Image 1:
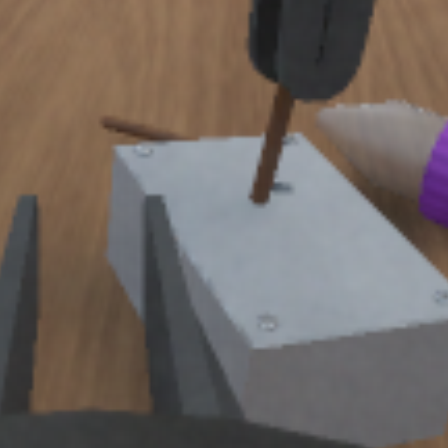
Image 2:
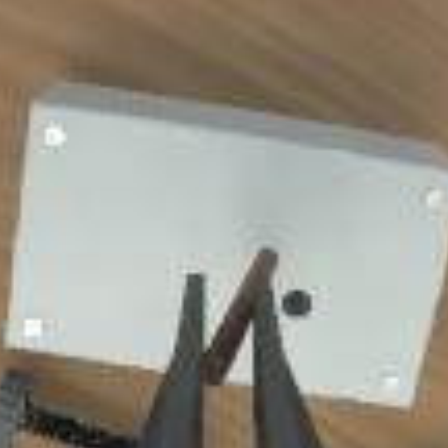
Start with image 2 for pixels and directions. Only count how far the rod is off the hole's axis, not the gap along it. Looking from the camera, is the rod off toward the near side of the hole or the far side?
Near side
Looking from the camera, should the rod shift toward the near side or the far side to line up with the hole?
Far side
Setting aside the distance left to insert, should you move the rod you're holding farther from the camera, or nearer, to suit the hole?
Farther
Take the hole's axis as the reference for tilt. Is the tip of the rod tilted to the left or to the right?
The tip is tilted to the right.
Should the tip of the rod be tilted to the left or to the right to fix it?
The tip should be tilted to the left.
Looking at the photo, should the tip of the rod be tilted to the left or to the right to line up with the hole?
To the left.
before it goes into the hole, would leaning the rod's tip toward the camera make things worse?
no
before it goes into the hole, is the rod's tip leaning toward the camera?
no
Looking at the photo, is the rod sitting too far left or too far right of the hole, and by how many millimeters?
Too far left, 4.0 mm
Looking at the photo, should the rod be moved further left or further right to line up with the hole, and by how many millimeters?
Further right, 4.0 mm
